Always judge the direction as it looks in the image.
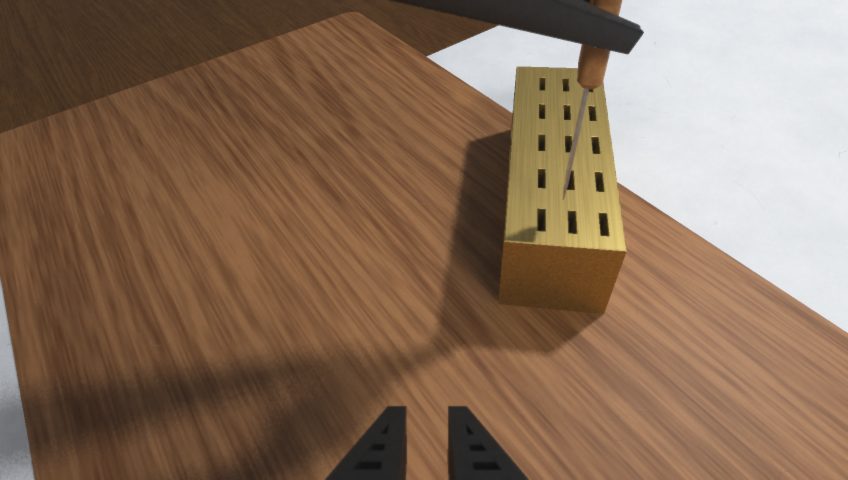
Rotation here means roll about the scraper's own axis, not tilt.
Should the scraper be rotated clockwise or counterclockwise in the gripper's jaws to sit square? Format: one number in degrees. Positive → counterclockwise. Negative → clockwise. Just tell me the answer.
25
